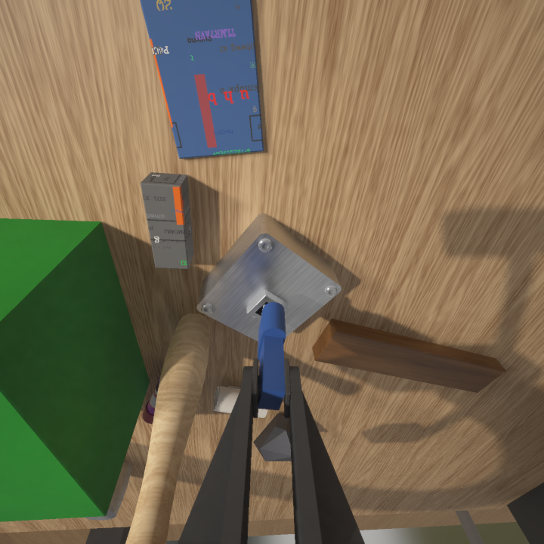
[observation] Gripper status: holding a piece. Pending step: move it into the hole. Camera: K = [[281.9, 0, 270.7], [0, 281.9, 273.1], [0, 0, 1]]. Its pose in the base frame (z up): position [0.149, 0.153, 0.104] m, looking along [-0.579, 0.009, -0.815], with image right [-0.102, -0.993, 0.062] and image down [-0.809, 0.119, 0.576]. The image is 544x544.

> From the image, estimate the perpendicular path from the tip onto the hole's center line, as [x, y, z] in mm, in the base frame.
[-5.1, 2.2, 0.0]
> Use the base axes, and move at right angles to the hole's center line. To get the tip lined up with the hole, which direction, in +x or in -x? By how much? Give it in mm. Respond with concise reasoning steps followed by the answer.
Move right ≈ -2.0 mm, along [-0.05, -1.00, 0.00]
Move away from the camera ≈ 5.2 mm, along [-1.00, 0.05, 0.00]
x: -2.0 × -0.05 + 5.2 × -1.0 = -5.1 mm
=> -x, 5.1 mm
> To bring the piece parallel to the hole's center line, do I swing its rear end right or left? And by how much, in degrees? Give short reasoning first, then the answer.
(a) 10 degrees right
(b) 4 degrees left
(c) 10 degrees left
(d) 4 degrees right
Tip at (271, 312)
50 mm back along its center line: (271, 399)
If it were straight, that would be at (278, 398)
The difference has a component of 7.7 px left
At about 2.5 px/mm, that's 7.7 / 2.5 = 3.1 mm
Its rear end leans asin(3.1 / 50) = 4° that way, so its tip points right
=> d
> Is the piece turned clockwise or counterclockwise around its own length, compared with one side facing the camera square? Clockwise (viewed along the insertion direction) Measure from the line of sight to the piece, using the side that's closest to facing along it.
Clockwise
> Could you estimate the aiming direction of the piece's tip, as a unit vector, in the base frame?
[0.00, -0.06, -1.00]
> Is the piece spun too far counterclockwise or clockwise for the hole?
Counterclockwise
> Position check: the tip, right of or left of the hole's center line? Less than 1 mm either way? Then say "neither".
Right
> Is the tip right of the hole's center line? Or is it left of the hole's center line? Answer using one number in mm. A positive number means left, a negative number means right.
-2.0
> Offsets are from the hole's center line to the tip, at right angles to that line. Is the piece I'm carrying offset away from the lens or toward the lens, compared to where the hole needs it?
It's offset toward the lens.
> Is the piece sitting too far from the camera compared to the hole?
No
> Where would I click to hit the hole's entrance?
(267, 311)
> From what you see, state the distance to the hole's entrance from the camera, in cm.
16.3 cm
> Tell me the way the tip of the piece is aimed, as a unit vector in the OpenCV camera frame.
[0.00, -0.58, 0.81]
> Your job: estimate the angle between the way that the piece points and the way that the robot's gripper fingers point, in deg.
0 degrees
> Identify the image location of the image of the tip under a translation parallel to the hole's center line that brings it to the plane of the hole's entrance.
(270, 304)
